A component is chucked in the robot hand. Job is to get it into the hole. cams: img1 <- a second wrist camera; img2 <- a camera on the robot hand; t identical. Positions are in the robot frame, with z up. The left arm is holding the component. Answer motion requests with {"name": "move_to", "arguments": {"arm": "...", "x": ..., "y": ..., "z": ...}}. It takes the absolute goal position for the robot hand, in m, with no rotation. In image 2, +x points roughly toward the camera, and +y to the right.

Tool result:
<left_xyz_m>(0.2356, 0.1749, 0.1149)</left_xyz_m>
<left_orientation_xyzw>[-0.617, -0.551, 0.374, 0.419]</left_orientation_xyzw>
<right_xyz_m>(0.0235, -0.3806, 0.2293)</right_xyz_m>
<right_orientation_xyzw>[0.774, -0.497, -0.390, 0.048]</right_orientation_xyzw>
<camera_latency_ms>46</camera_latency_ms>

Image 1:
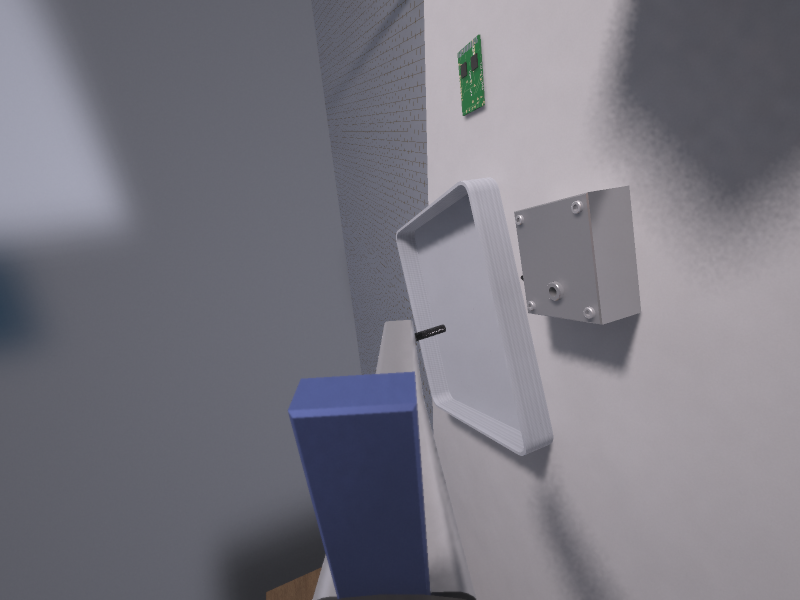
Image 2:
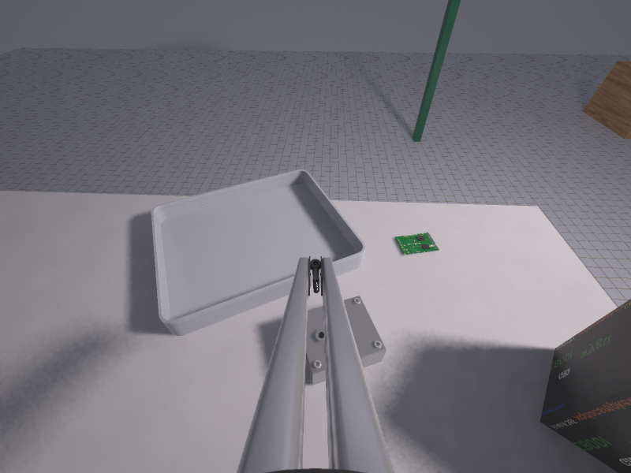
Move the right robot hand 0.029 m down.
{"name": "move_to", "arguments": {"arm": "right", "x": 0.0235, "y": -0.3806, "z": 0.2003}}
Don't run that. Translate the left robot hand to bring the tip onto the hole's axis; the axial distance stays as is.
{"name": "move_to", "arguments": {"arm": "left", "x": 0.2360, "y": 0.1790, "z": 0.1149}}
